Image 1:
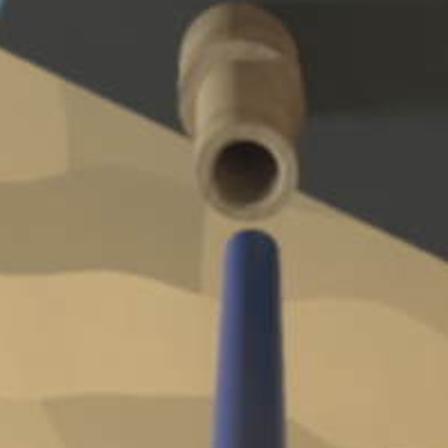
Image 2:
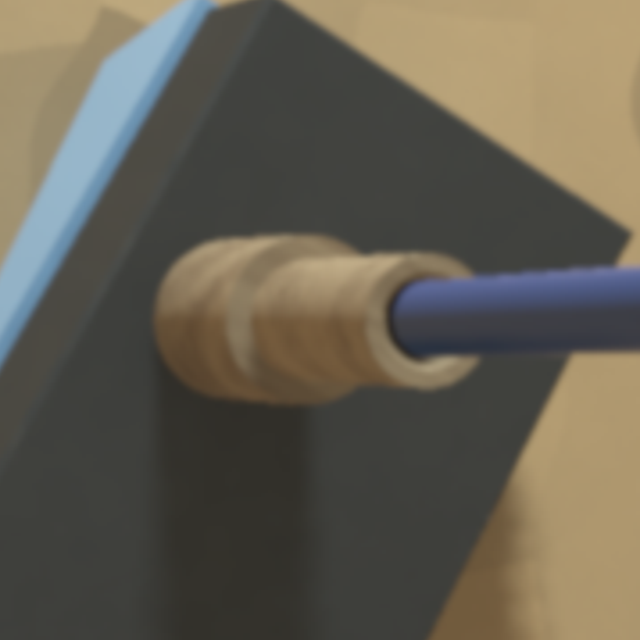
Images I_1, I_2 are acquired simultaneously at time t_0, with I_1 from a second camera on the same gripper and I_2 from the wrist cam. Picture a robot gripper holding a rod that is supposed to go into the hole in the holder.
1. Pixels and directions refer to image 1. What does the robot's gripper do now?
Tilt the rod's back end 3° away from the camera, pivoting on its leading end. Shift the rod 4.6 mm towards the camera. Then slide it straight in.
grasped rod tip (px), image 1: (252, 255)
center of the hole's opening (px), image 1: (247, 173)
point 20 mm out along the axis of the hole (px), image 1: (252, 247)
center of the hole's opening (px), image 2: (428, 320)
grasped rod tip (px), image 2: (428, 319)
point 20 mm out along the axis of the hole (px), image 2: (553, 322)
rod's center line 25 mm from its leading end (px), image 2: (618, 310)
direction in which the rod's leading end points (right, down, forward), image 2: [-0.62, 0.04, 0.78]
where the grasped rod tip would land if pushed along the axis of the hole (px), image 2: (370, 319)
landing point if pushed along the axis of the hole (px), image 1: (249, 218)
